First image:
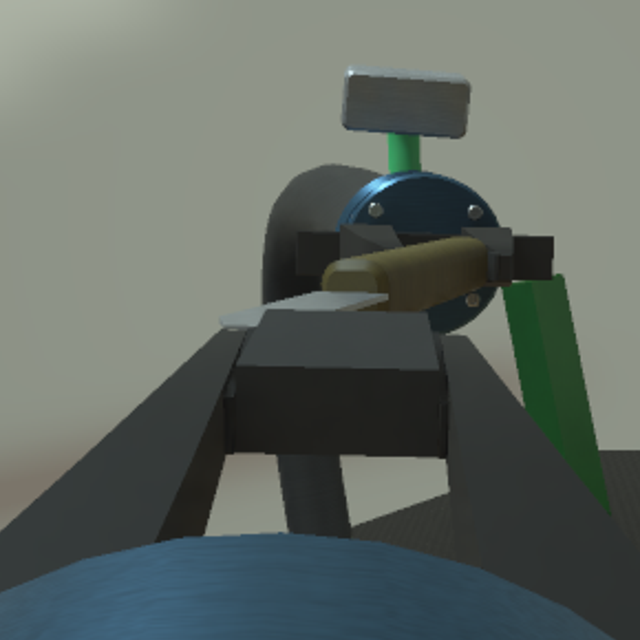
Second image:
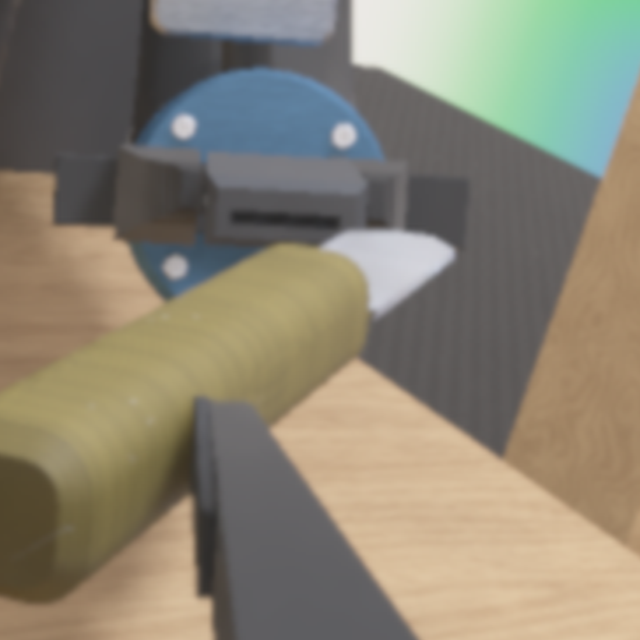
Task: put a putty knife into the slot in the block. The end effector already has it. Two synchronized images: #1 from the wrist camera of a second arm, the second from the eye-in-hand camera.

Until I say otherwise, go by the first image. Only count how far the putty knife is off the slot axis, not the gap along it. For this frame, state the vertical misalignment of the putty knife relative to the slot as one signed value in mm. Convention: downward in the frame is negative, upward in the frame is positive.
+0.8 mm

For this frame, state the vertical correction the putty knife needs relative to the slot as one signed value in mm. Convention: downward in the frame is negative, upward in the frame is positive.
-0.8 mm

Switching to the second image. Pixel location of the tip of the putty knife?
[412, 236]

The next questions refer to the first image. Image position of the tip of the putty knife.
[239, 327]

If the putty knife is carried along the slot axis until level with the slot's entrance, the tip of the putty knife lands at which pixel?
[229, 343]

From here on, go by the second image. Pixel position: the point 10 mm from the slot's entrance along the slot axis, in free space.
[288, 229]

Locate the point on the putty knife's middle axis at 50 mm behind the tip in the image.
[312, 303]

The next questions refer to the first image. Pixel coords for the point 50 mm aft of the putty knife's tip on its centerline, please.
[351, 295]

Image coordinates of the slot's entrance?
[346, 347]

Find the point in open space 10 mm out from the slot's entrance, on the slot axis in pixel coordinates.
[348, 334]

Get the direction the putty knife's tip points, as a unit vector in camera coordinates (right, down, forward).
[-0.33, 0.04, -0.94]

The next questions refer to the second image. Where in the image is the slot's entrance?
[285, 220]

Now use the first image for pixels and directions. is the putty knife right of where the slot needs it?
no

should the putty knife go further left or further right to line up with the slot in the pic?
further right

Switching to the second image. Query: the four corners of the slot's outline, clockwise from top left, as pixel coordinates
[231, 209], [340, 216], [339, 230], [230, 223]

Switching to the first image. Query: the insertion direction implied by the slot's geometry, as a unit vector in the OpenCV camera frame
[0.01, 0.11, -0.99]

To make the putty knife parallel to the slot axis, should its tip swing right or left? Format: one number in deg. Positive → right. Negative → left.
+20

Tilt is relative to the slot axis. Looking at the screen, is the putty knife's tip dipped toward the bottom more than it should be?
No

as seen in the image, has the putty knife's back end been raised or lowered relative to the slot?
it's been lowered.

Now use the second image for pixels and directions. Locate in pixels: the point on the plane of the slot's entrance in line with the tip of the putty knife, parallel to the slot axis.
[403, 225]
